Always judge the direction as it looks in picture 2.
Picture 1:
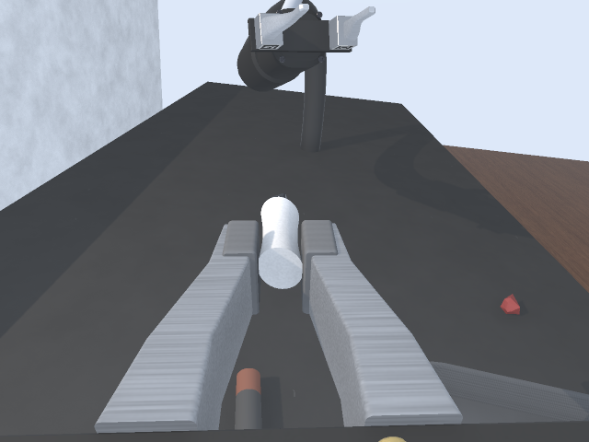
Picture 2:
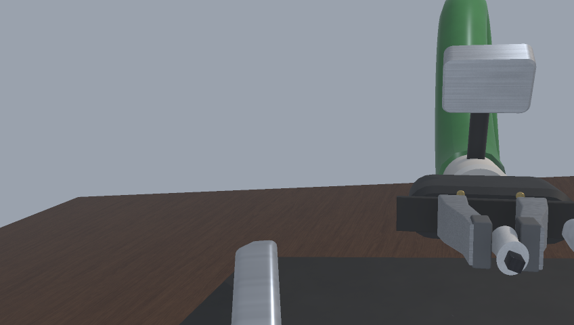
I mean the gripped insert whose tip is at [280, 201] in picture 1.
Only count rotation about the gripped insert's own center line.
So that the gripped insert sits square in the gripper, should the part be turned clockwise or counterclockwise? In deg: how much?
19 deg counterclockwise
